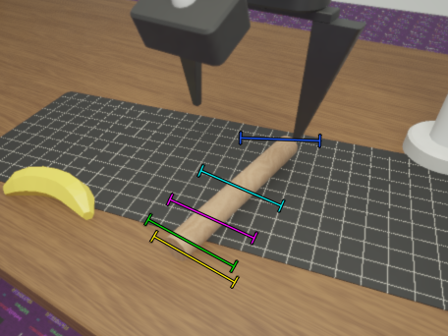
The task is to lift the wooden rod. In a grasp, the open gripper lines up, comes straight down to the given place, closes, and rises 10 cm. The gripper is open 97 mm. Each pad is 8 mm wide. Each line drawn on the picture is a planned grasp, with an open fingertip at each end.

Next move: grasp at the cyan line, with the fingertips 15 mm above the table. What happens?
It's held firmly, and lifts cleanly.
